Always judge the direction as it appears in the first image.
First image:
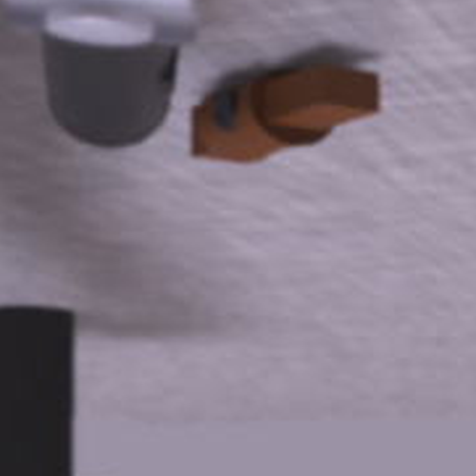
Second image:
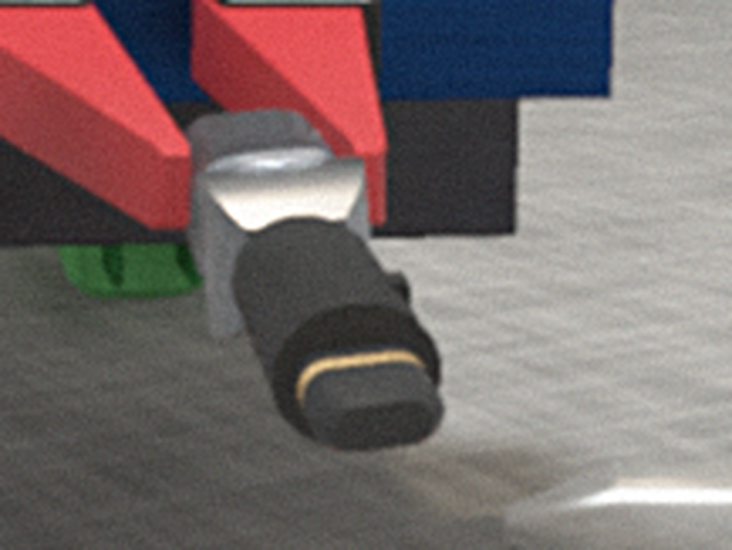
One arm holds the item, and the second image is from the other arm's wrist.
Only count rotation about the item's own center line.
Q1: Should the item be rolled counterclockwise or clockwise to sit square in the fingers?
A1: Counterclockwise
